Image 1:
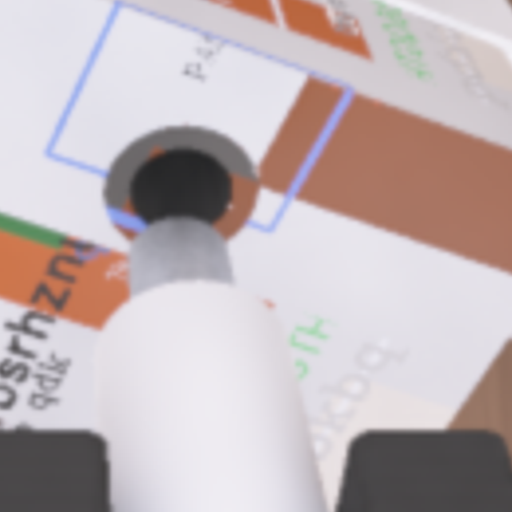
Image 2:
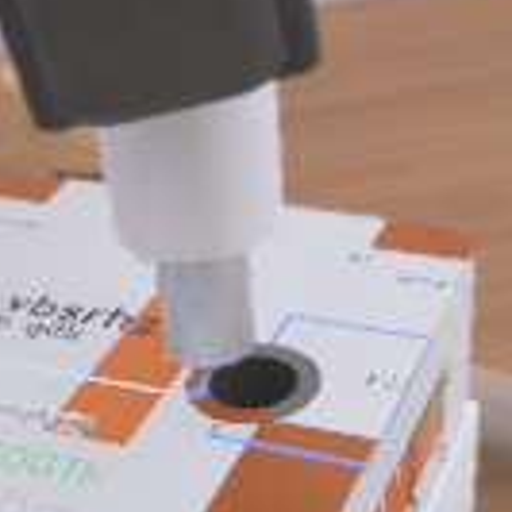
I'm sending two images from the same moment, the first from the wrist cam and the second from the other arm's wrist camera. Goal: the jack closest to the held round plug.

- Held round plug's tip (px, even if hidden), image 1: [176, 251]
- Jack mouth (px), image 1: [181, 192]
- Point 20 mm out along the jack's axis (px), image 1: [204, 344]
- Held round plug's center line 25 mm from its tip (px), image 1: [206, 464]
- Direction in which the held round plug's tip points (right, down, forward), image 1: [0.00, -0.48, 0.88]
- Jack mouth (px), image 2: [253, 382]
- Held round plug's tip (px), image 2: [212, 353]
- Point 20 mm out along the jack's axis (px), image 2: [237, 189]
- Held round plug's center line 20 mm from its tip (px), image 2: [190, 153]
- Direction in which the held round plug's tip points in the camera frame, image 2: [0.07, 0.75, 0.66]
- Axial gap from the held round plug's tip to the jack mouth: 3.3 mm
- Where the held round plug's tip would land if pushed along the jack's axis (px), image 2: [215, 381]
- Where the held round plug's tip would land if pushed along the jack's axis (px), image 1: [173, 228]

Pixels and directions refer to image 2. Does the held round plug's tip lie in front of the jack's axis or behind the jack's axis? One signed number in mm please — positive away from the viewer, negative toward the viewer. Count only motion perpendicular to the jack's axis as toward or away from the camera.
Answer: 0.7

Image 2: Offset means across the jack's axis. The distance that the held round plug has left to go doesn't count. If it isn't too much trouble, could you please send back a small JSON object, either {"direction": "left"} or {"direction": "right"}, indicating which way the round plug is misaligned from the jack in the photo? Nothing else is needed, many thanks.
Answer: {"direction": "left"}

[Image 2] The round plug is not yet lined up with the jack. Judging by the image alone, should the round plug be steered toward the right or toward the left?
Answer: Toward the right
